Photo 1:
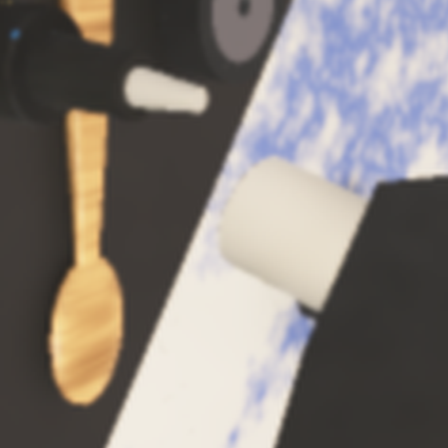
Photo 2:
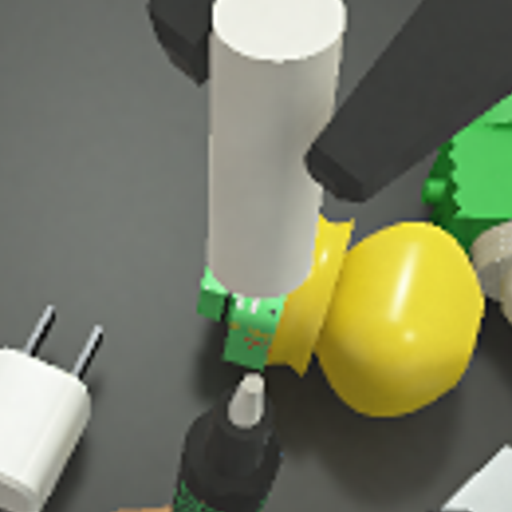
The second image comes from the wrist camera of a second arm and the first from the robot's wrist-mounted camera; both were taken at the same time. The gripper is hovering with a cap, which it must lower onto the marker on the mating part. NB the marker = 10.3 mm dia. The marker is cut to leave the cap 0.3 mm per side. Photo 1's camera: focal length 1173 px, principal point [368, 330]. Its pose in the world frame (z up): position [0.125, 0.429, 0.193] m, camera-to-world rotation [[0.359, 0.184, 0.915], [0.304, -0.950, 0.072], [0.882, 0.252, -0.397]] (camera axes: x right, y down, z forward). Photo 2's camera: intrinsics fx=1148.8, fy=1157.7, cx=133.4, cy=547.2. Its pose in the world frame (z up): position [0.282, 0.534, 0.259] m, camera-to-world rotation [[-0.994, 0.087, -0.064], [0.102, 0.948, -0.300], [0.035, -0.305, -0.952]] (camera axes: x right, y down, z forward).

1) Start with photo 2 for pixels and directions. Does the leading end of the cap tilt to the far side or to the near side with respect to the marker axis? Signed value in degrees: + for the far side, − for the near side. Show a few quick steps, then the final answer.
Leading end at [259, 259]
30 mm back along its center line: [273, 80]
If it were straight, that would be at [295, 117]
The difference has a component of 33.6 px to the far side
At about 7.19 px/mm, that's 33.6 / 7.19 = 4.7 mm
Its back end leans asin(4.7 / 30) = 9° that way, so its leading end points to the near side
Answer: -9
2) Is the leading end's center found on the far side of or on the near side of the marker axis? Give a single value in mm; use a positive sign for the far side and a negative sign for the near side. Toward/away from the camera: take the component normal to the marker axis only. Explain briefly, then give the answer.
Photo 2: leading end at [259, 259], marker at [253, 383]
Photo 1: leading end at [253, 210], marker at [200, 100]
Let g be the gap along the axis, d the offset away from photo 2's camera, and s the offset to the right in photo 2
s ≈ -3.8 mm
In photo 2 it looks 16.6 mm out along the axis: 0.45 g + 0.89 d + 0.02 s = 16.6
In photo 1 it looks 8.9 mm out along the axis: 0.83 g - 0.33 d - 0.45 s = 8.9
Solving: g = 13.4 mm, d = 12.0 mm
Answer: 12.0
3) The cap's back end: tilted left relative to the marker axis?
yes
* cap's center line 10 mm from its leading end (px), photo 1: [319, 243]
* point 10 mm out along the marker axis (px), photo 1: [265, 113]
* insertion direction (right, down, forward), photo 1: [-0.88, -0.25, 0.40]
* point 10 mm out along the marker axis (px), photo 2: [262, 351]
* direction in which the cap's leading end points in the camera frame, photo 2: [0.04, 0.47, 0.88]
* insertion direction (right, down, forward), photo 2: [-0.03, 0.31, 0.95]
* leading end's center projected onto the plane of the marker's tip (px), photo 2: [247, 307]
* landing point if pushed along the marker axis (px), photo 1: [166, 188]
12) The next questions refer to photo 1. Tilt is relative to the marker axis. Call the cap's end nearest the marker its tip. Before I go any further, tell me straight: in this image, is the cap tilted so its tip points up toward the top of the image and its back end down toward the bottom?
Yes
